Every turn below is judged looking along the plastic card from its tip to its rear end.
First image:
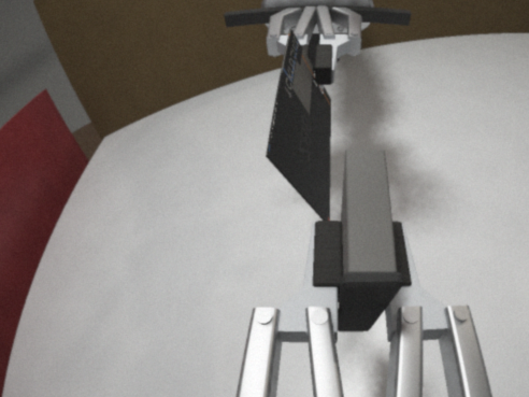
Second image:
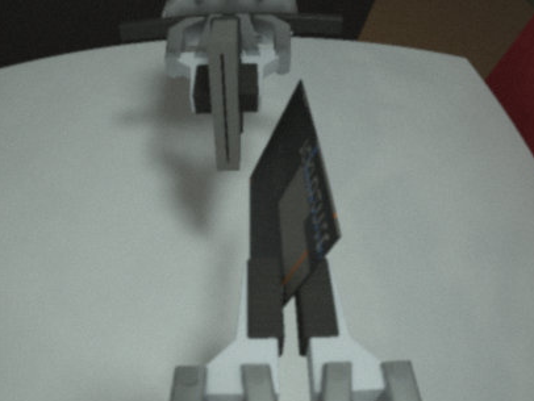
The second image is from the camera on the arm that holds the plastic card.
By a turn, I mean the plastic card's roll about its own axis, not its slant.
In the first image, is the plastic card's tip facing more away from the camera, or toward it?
toward
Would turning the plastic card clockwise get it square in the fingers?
yes
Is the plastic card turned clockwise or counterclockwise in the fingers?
counterclockwise
